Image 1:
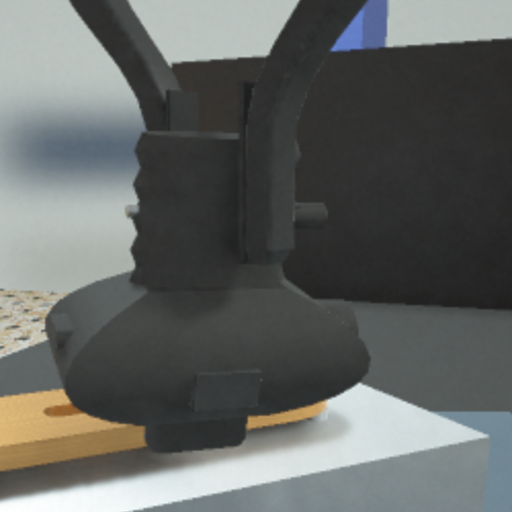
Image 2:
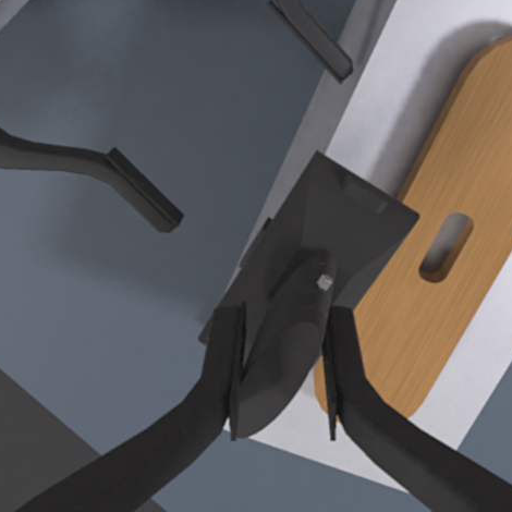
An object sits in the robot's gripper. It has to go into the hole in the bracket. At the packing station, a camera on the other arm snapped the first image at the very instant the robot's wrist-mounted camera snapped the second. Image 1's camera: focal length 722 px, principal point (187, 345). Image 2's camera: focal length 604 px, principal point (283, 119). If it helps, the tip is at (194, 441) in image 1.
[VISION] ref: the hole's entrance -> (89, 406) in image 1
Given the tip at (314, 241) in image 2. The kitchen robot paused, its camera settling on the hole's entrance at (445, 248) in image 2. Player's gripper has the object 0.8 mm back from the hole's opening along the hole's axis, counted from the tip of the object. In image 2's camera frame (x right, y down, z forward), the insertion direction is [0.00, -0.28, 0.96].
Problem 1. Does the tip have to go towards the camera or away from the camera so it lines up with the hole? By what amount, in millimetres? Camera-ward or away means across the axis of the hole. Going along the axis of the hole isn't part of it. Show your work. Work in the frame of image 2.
Image 2: tip at (314, 241), hole at (445, 248)
Image 1: tip at (194, 441), hole at (89, 406)
Let g be the gap along the axis, d the offset away from image 2's camera, and s the offset to the right in image 2
s ≈ -26.8 mm
In image 2 it looks -13.0 mm out along the axis: 0.52 g + 0.84 d + 0.16 s = -13.0
In image 1 it looks -6.6 mm out along the axis: 0.95 g + 0.26 d + 0.17 s = -6.6
Solving: g = 0.8 mm, d = -10.9 mm
Final answer: away, 10.9 mm
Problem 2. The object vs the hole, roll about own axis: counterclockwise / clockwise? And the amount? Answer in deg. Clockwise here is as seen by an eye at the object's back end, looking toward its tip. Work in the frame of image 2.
clockwise, 7°
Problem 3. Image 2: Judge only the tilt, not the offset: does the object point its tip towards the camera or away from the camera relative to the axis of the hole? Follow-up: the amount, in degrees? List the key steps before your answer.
Tip at (314, 241)
30 mm back along its center line: (292, 314)
If it were straight, that would be at (322, 325)
The difference has a component of 17.5 px towards the camera
At about 5.2 px/mm, that's 17.5 / 5.2 = 3.4 mm
Its back end leans asin(3.4 / 30) = 7° that way, so its tip points away from the camera
Final answer: away, 7°
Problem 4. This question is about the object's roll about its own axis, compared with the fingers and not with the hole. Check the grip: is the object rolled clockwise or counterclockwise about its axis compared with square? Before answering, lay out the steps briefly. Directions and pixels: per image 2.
Across its tip, its midline runs from (303, 235) to (325, 248)
Square in the fingers, that would run from (301, 241) to (327, 242)
So it's rolled about 30° clockwise
Final answer: clockwise
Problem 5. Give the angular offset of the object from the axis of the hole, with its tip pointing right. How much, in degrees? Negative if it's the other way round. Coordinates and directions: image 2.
8
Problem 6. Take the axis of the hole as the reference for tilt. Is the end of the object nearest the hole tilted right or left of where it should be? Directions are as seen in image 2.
right
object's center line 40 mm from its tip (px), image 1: (216, 196)
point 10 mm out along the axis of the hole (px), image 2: (458, 272)
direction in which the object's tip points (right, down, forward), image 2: [0.17, -0.21, 0.96]
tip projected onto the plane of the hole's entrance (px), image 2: (313, 240)
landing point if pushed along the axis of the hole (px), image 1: (194, 446)
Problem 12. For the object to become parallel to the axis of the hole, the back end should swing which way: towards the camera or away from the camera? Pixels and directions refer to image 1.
away
